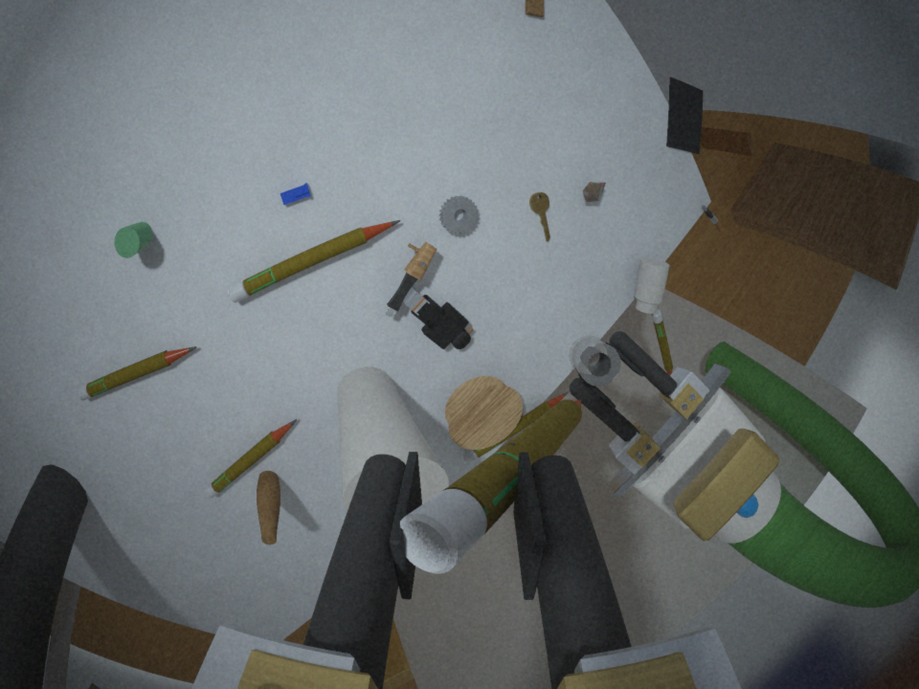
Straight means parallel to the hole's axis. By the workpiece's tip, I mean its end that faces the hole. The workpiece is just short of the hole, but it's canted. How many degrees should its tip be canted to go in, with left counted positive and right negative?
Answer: +17°
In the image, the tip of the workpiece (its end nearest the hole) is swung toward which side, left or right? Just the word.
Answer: right
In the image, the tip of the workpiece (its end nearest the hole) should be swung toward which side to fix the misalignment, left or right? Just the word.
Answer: left
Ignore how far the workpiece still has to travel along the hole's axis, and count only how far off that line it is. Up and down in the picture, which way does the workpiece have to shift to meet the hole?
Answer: Up
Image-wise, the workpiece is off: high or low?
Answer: Low
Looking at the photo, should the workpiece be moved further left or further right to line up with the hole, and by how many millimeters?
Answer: Further right, 12.5 mm
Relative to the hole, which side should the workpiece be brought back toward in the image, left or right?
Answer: Right
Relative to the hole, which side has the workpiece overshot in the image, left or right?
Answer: Left
